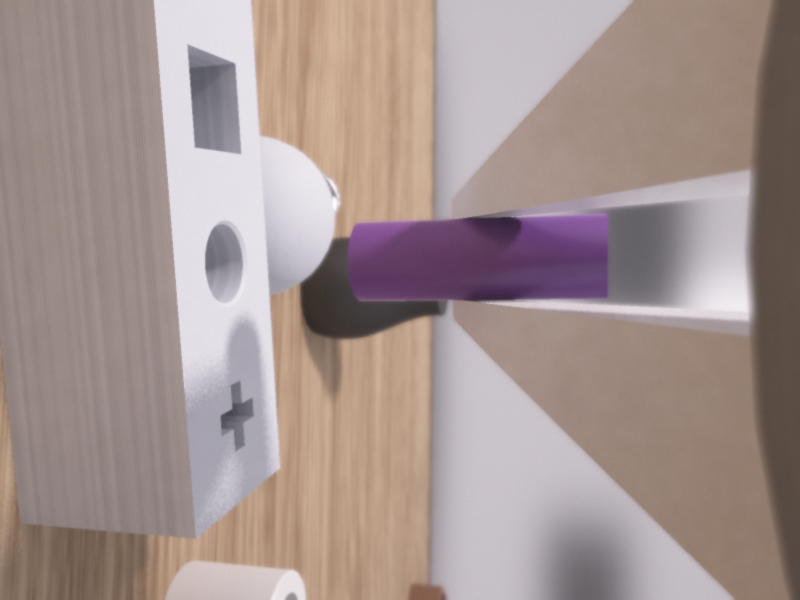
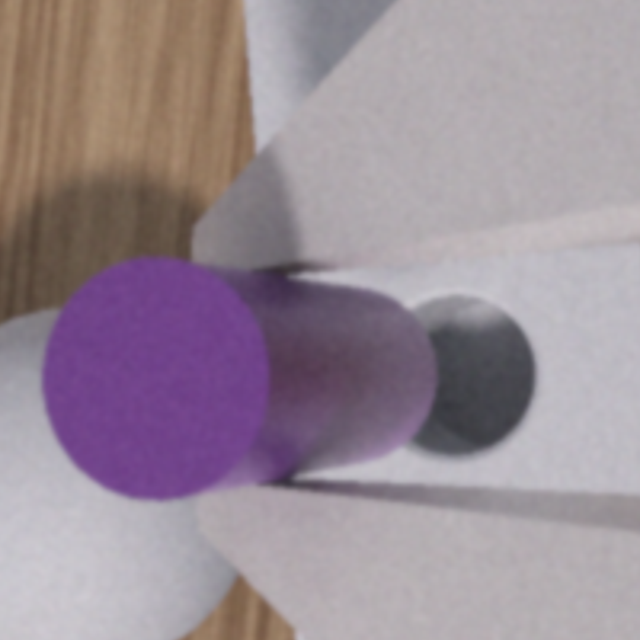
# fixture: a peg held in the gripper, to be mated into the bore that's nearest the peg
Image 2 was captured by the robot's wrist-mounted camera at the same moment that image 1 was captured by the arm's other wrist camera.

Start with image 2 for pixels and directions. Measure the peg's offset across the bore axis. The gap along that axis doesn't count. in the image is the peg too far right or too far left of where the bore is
too far left
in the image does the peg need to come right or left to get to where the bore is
right
